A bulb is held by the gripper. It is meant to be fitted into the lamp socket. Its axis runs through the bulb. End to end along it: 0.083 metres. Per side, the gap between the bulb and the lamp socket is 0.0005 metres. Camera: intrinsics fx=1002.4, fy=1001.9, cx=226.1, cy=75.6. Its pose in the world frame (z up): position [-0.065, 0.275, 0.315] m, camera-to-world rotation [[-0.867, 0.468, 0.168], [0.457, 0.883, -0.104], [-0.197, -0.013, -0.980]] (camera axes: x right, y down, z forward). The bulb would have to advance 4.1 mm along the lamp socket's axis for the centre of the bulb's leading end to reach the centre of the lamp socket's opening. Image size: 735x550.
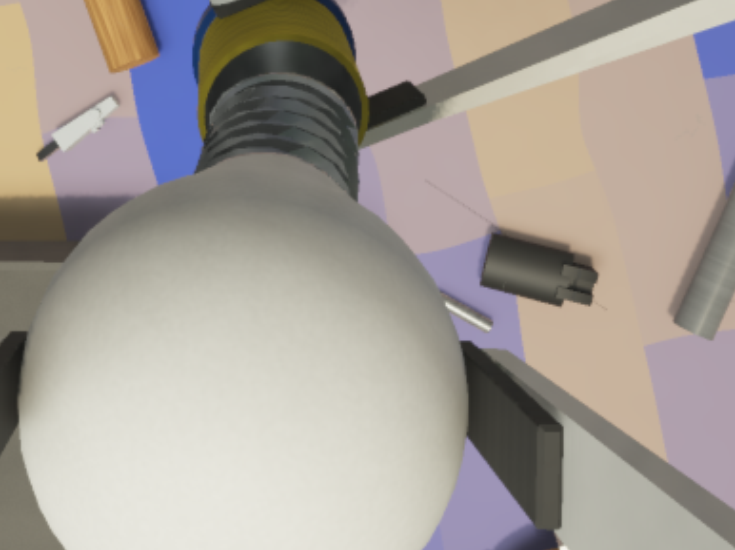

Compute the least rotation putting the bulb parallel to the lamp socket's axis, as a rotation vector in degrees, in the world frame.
[2, -10, 5]

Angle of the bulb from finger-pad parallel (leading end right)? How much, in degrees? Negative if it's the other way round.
8

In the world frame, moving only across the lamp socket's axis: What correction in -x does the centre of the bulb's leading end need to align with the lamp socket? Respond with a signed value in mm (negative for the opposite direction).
1.1

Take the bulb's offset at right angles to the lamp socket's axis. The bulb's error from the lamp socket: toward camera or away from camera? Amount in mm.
Away from camera, 1.9 mm.

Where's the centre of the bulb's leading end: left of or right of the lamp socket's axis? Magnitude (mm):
0.5 mm left

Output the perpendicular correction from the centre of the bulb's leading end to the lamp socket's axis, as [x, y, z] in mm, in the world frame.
[-1.1, -1.5, 0.7]

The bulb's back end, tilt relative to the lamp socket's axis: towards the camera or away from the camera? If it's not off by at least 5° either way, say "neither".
Away

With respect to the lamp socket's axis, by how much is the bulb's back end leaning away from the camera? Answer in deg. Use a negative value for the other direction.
6

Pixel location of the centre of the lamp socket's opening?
(283, 115)

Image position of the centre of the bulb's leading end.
(283, 135)

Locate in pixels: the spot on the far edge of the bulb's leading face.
(294, 193)

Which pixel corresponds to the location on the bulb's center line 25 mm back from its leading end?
(269, 225)

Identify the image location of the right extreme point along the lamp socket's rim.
(361, 103)

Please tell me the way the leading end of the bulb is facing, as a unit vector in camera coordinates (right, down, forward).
[0.14, -0.47, 0.87]

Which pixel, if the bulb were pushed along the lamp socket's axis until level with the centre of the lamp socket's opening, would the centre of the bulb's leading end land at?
(282, 126)

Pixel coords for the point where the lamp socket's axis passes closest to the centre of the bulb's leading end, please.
(284, 124)

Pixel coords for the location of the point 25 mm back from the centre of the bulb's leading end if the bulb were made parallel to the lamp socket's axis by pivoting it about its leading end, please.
(294, 206)
